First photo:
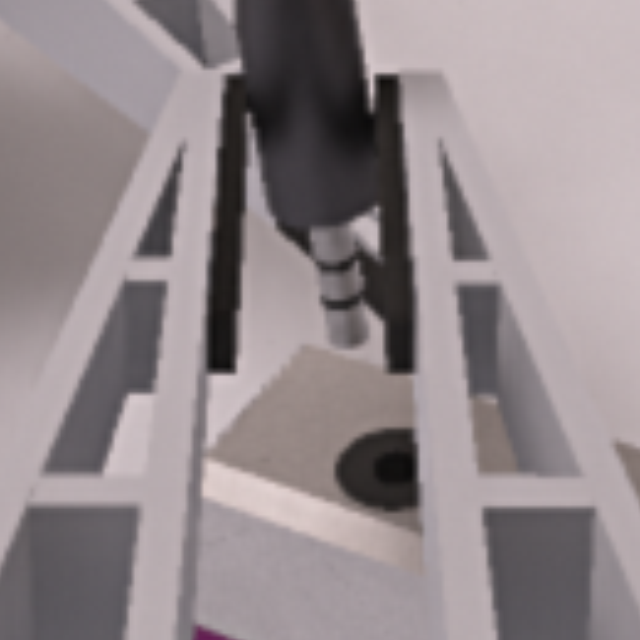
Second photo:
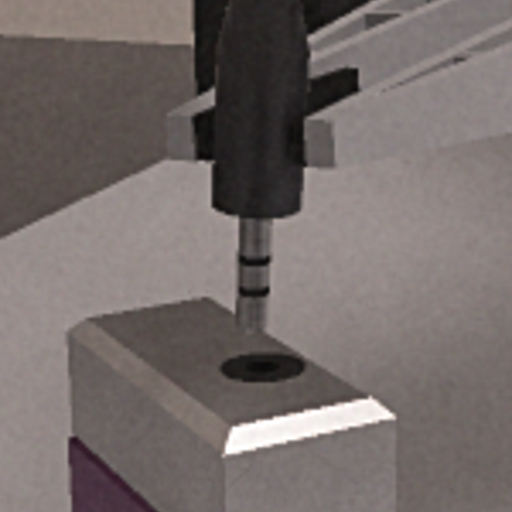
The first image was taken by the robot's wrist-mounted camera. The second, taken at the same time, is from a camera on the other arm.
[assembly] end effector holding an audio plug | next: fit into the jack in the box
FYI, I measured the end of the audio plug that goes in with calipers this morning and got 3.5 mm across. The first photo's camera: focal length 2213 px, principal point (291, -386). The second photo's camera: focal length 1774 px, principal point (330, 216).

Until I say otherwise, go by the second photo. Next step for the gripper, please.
Tilt the audio plug's upper end 4° left and 3° farther from the camera, pivoting on its leading end. Shift the audio plug 1.2 mm right and 7.5 mm farther from the camera. Then guide it straight in.
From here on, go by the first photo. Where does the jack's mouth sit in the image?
(395, 468)
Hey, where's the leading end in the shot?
(349, 341)
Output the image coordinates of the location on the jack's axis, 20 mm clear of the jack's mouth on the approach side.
(382, 254)
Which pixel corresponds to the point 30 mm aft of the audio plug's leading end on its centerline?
(295, 17)
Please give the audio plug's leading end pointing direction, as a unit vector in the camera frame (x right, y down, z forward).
[0.15, 0.94, 0.30]
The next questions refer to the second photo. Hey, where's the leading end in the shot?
(251, 328)
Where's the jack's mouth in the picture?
(262, 367)
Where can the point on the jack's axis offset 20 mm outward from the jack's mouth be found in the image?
(258, 197)
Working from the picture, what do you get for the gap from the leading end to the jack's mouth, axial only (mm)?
7.3 mm
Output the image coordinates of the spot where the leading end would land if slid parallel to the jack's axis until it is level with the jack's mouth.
(253, 391)
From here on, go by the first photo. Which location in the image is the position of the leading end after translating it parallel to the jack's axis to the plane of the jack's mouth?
(354, 415)
